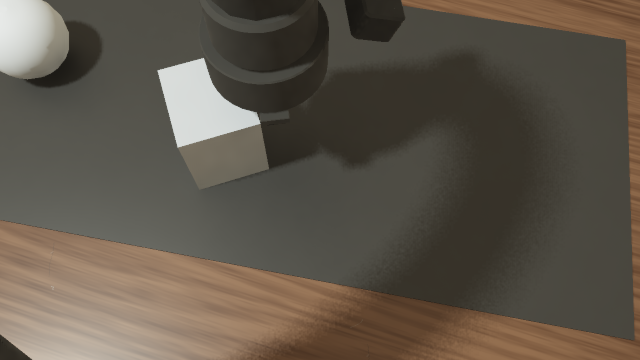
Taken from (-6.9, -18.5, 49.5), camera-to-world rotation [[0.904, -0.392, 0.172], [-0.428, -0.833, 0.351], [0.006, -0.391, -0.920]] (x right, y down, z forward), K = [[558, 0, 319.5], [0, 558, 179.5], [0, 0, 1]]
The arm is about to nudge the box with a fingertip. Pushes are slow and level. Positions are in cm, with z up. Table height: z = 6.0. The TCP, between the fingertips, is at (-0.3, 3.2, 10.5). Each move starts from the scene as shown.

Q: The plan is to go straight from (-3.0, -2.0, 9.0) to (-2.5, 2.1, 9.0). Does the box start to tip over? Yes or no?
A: No

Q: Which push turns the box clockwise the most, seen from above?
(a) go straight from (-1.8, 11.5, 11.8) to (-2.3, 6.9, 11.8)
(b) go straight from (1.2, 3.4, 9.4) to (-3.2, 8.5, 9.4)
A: (a)

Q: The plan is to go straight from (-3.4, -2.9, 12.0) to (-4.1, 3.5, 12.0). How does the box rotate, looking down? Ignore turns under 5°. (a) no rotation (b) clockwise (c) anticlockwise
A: c
